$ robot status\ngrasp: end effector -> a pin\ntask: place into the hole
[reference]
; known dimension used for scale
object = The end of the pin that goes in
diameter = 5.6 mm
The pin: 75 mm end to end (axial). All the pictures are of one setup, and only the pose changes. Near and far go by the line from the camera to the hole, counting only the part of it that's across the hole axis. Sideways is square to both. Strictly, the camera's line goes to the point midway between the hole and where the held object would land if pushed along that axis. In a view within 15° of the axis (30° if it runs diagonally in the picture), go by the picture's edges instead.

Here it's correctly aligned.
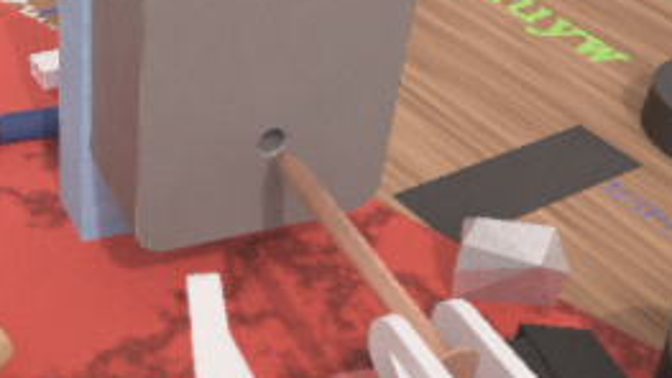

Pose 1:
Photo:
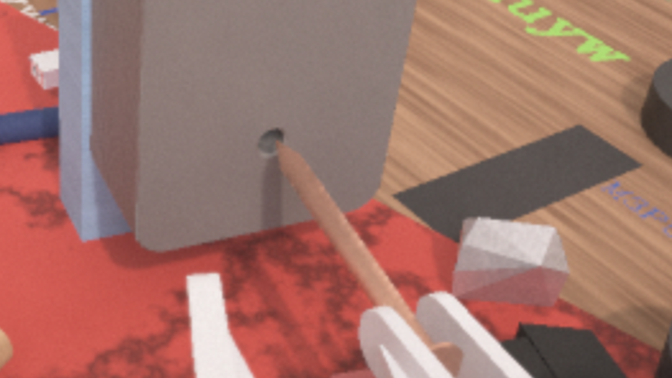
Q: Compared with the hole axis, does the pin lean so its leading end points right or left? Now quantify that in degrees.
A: 2 degrees right
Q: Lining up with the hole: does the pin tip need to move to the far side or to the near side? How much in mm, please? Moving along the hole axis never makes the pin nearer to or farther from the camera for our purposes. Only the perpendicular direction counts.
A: 1.3 mm to the far side
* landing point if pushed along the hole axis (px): (273, 137)

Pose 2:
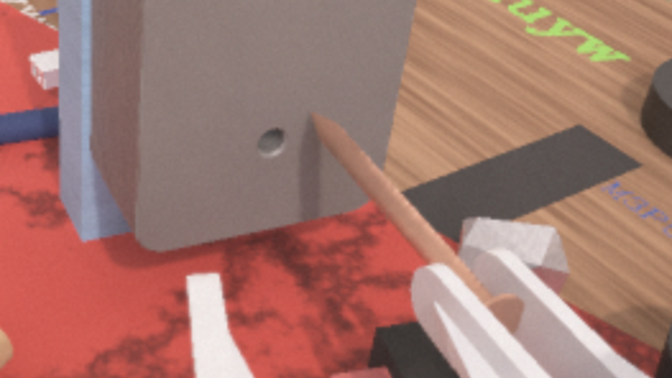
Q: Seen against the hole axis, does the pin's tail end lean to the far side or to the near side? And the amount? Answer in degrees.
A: 1 degree to the near side
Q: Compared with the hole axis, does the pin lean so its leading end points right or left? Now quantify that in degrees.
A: 1 degree left
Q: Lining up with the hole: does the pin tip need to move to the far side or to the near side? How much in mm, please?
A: 0.6 mm to the far side
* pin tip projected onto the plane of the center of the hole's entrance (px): (309, 110)

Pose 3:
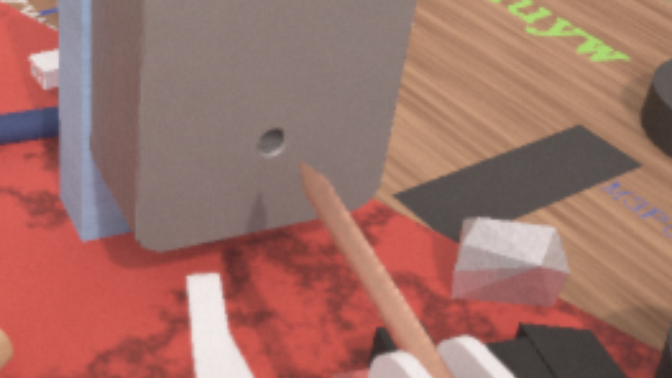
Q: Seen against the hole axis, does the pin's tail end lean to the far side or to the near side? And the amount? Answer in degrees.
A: 4 degrees to the near side
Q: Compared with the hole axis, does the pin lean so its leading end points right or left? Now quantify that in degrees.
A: 4 degrees right
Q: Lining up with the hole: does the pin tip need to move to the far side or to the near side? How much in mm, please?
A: 11.5 mm to the far side
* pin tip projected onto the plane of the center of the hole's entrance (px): (257, 108)

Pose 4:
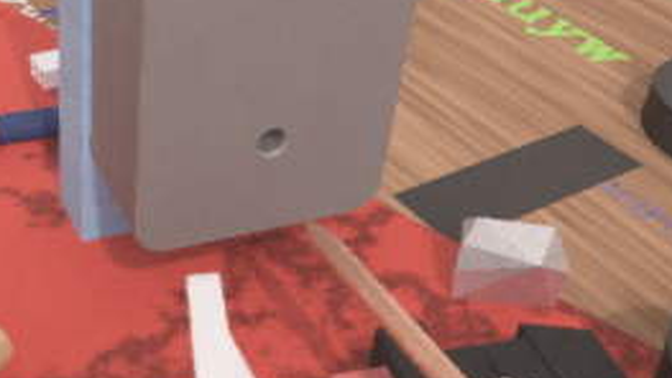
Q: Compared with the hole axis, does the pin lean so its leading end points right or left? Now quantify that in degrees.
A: 4 degrees left
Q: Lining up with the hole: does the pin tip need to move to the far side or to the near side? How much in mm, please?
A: 7.8 mm to the near side
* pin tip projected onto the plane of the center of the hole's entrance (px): (270, 173)

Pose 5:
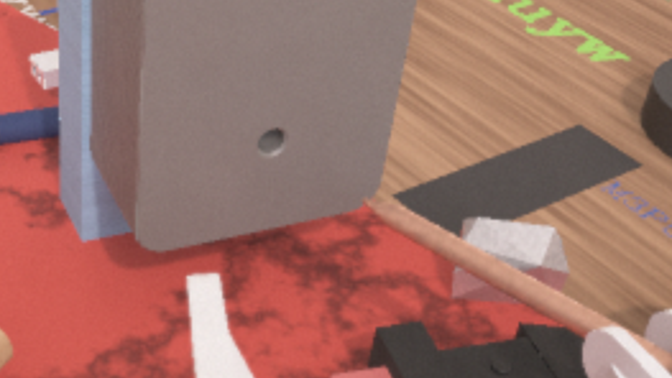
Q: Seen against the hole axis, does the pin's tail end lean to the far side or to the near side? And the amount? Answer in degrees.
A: 16 degrees to the far side
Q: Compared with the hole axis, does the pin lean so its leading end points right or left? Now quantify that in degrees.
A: 20 degrees left
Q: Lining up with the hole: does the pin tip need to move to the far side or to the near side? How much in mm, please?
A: 9.1 mm to the near side
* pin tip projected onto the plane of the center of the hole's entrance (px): (316, 142)

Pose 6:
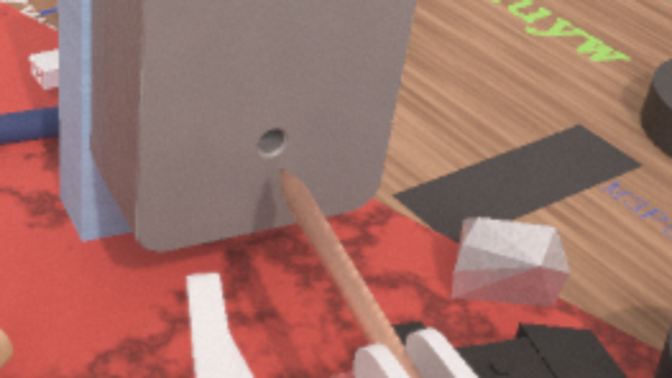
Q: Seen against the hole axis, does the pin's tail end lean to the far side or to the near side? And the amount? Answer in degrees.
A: 3 degrees to the near side
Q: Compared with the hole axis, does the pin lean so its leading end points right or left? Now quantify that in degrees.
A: 4 degrees right
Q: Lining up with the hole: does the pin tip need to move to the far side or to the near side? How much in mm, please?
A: 1.0 mm to the near side
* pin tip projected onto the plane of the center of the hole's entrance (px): (267, 150)

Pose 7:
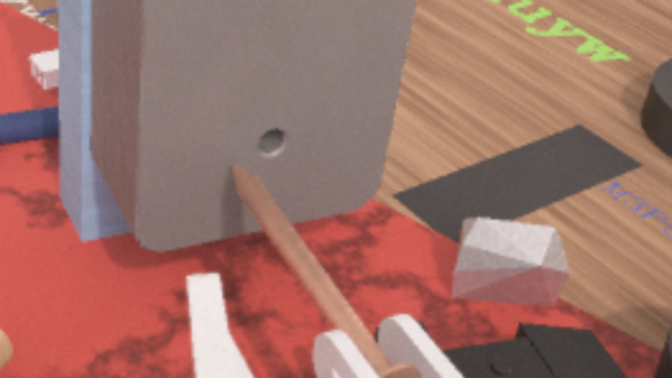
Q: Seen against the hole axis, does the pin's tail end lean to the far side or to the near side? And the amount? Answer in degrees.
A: 0 degrees
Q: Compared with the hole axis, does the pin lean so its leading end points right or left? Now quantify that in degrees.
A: 0 degrees
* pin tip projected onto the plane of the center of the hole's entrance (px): (231, 162)
